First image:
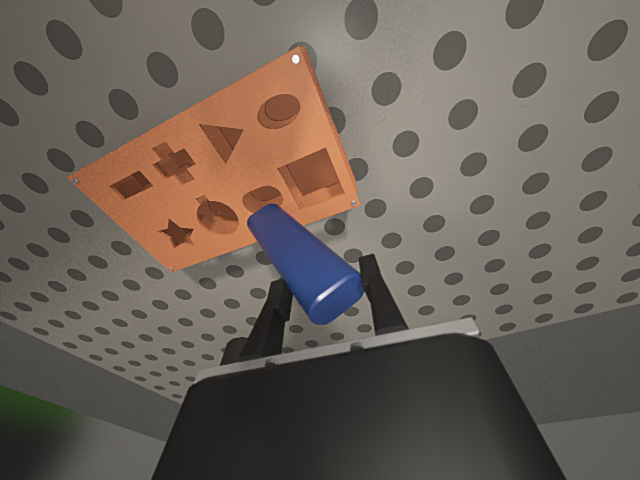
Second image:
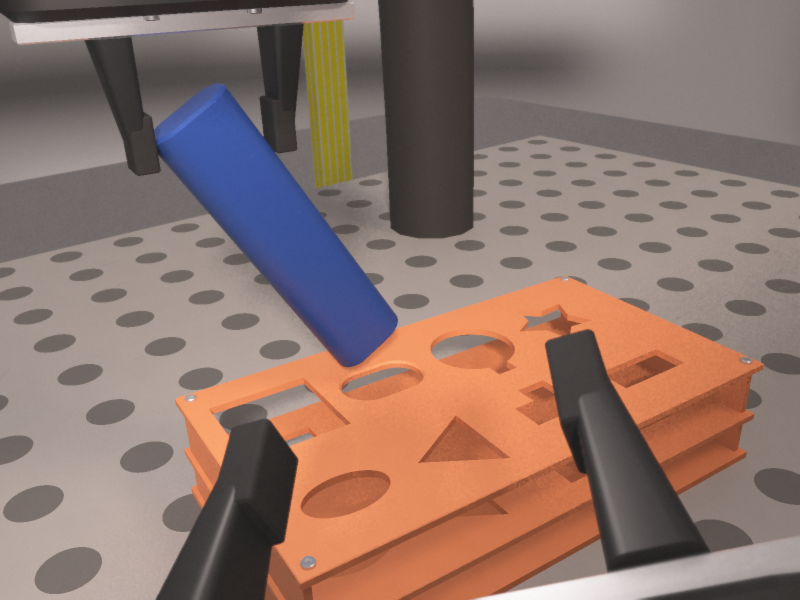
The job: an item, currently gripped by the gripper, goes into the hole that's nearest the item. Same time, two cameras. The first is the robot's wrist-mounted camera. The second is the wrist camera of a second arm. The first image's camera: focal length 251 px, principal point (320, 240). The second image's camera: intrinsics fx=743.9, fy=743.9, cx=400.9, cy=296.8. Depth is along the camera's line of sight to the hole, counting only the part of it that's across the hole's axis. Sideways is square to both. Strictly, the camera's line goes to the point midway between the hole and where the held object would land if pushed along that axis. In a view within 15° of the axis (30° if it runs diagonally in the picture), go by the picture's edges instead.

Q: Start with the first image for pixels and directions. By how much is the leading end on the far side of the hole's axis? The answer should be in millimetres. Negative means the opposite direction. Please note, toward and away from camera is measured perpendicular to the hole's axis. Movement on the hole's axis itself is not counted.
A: 4.8

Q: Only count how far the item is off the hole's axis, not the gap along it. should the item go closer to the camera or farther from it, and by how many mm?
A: closer to the camera, 4.8 mm

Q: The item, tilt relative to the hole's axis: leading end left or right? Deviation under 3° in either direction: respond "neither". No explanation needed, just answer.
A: Left

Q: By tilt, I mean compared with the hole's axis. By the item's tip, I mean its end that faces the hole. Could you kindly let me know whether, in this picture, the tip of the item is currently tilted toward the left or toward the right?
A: The tip is tilted toward the left.

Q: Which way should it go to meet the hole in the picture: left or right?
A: Left

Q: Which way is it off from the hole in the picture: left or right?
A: Right

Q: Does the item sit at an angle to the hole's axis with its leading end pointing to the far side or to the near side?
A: Far side

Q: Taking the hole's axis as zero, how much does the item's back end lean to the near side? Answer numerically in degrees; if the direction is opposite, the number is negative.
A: 23

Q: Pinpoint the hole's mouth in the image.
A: (262, 201)

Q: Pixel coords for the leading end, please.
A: (264, 217)

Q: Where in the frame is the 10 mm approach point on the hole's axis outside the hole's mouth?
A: (260, 206)

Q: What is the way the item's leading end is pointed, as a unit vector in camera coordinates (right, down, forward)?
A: [-0.46, -0.39, 0.80]

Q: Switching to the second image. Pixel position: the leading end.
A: (368, 340)

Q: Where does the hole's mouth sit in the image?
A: (382, 379)

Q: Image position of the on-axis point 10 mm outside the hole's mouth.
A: (381, 360)

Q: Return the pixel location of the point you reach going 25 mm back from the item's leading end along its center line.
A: (339, 303)

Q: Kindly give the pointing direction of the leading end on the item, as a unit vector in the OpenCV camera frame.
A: [0.48, 0.66, 0.58]

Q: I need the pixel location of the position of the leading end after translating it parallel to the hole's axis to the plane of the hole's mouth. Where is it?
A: (370, 372)

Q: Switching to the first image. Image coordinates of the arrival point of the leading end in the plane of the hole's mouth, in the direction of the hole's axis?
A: (268, 208)
